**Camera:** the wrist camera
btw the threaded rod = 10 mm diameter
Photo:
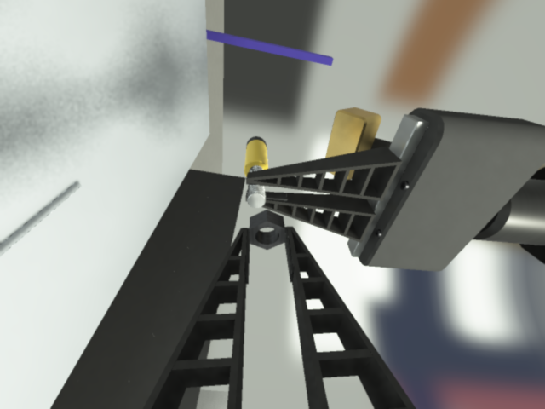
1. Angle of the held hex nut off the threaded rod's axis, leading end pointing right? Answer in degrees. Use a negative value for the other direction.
0
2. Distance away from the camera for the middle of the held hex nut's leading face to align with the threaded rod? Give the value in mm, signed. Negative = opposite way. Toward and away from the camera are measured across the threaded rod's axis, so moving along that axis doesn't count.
-2.7
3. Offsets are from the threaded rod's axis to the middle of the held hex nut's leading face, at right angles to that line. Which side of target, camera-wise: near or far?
Far.
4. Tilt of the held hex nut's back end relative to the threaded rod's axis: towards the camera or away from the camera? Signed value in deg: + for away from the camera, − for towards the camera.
0
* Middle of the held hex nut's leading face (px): [266, 223]
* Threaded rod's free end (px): [256, 201]
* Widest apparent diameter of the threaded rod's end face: 18 px
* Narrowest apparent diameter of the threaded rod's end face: 14 px
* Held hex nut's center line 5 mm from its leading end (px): [267, 231]
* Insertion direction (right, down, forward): [-0.06, -0.60, 0.80]
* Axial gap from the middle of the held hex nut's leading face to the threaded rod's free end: 15.3 mm
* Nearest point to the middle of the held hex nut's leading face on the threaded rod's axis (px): [256, 220]
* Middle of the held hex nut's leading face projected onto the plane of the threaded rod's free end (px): [265, 204]
